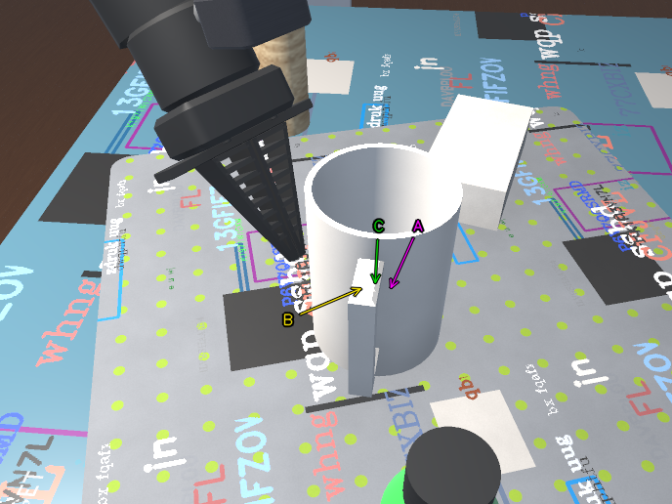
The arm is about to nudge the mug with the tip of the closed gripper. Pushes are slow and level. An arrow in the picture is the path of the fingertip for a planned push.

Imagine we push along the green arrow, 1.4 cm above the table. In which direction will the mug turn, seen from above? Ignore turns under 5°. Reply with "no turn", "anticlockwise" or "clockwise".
no turn
